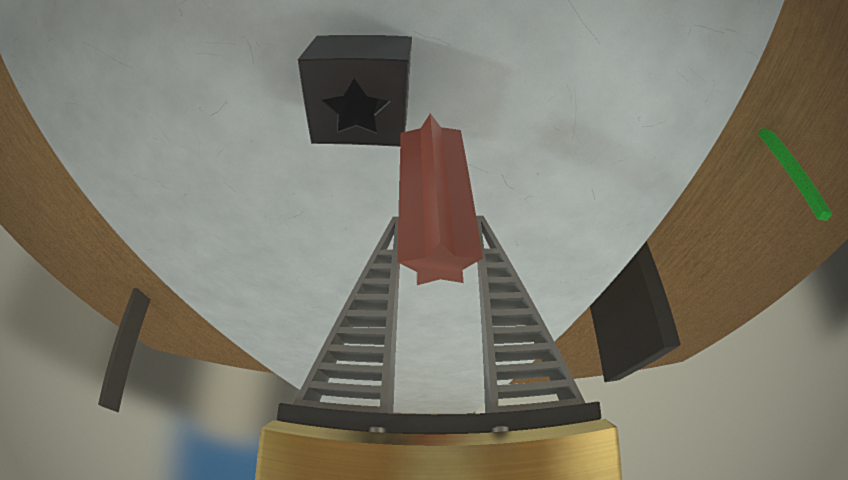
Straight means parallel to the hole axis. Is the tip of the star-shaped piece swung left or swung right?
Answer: It's swung left.
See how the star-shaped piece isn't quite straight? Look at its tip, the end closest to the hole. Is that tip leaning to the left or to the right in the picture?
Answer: Left
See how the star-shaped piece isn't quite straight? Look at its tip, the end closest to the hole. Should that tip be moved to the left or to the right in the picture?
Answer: Right
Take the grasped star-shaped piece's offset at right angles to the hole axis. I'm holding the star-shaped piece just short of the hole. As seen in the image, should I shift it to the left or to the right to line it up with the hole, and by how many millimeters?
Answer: To the left, 42.7 mm
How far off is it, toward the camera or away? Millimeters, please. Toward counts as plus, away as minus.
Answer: -2.1 mm
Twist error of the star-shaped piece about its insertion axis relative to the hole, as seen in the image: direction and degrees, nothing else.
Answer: counterclockwise 7°
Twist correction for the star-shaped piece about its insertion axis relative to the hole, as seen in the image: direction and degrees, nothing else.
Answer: clockwise 7°
